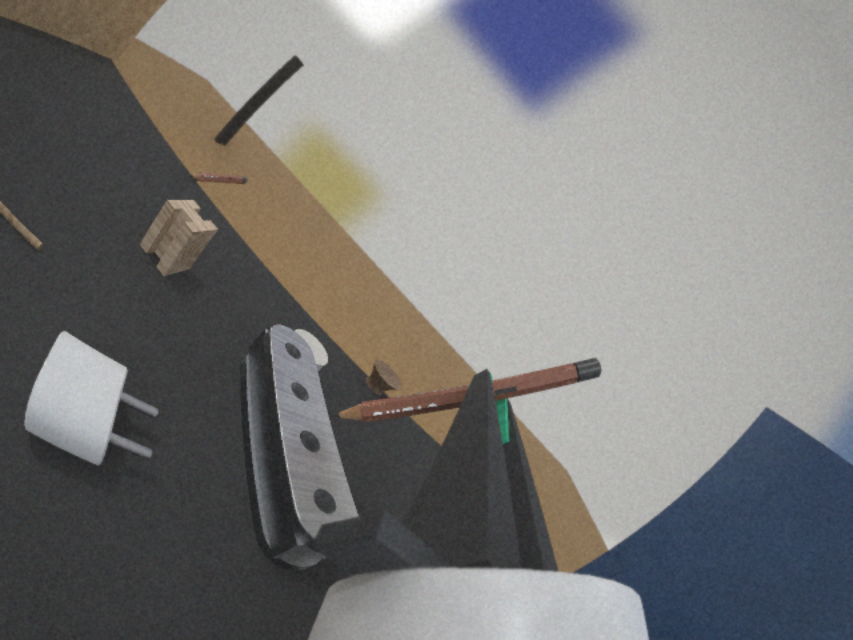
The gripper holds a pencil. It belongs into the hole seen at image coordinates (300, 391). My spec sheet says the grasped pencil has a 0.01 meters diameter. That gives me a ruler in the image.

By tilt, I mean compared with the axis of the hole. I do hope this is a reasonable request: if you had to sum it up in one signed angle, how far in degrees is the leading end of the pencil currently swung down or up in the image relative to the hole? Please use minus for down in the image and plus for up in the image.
+31°

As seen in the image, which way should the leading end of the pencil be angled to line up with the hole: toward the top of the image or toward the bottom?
bottom

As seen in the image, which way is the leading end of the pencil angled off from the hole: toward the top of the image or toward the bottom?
top

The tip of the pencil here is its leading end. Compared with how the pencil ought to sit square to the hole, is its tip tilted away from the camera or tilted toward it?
Toward it

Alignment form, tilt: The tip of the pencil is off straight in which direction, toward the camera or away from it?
The tip is off straight by 5° toward the camera.

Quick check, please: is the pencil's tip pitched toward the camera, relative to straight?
Yes

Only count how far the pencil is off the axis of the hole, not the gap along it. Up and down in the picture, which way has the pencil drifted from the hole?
Down

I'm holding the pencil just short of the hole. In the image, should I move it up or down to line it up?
up

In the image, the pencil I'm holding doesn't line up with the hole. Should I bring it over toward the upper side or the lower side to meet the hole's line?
upper
